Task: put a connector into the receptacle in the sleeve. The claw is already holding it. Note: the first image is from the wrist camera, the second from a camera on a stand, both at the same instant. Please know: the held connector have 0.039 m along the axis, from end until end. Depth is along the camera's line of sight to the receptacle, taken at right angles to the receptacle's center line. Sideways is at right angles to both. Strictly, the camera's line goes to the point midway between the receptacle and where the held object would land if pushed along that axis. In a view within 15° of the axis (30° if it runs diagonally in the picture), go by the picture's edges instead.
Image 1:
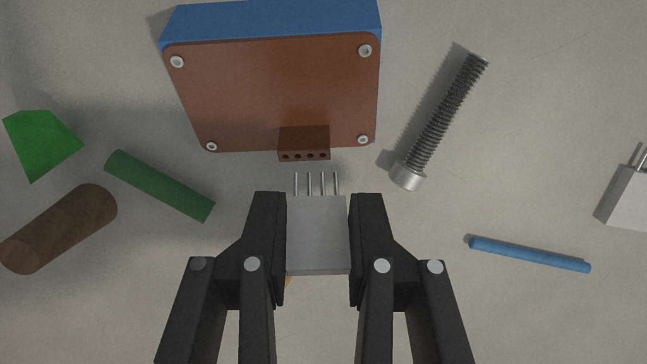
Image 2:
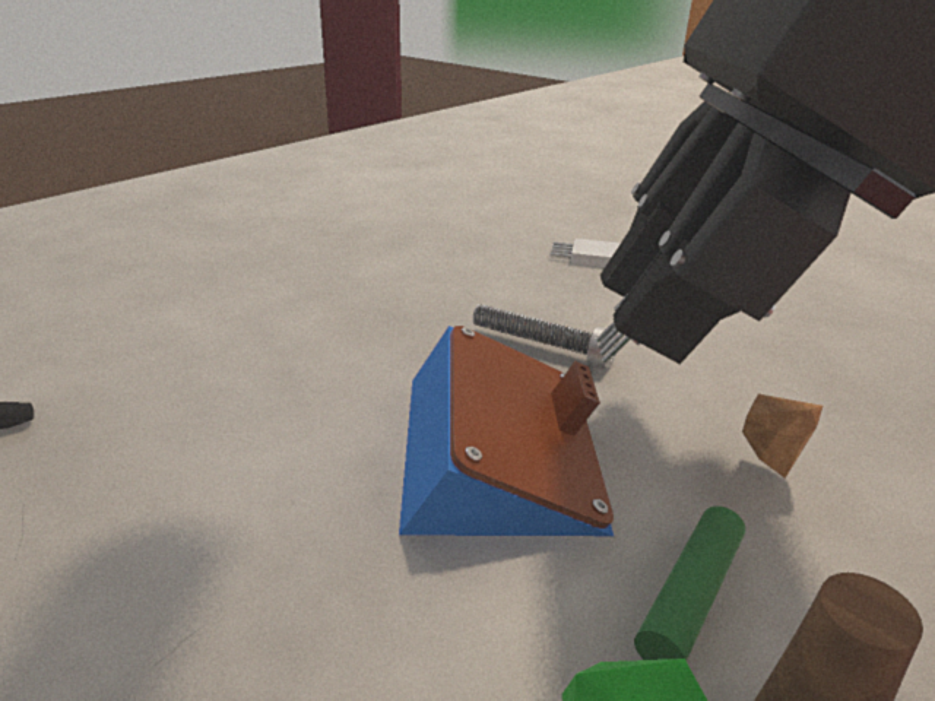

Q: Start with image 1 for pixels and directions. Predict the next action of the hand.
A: Tilt the connector's rear end 3° left and 10° to the near side, pivoting on its tip. Roll it 5° counterclockwise, as seen from its rear end. Move the connector 4.9 mm left and 0.7 mm to the far side. Then slide it straight in.
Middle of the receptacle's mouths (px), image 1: (304, 156)
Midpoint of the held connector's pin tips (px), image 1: (315, 173)
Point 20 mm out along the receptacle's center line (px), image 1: (301, 194)
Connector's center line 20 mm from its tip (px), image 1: (317, 220)
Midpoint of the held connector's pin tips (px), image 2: (600, 350)
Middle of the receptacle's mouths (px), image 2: (587, 380)
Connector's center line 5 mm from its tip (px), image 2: (611, 340)
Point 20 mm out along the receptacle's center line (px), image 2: (622, 334)
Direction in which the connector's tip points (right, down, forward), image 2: [-0.63, 0.69, 0.36]
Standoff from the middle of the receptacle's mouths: 9.6 mm
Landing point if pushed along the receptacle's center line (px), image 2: (584, 372)
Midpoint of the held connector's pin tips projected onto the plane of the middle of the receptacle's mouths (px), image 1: (316, 155)
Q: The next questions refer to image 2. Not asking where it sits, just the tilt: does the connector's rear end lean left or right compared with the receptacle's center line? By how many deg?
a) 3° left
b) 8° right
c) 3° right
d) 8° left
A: b
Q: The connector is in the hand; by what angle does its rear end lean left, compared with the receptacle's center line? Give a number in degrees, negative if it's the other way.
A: -8
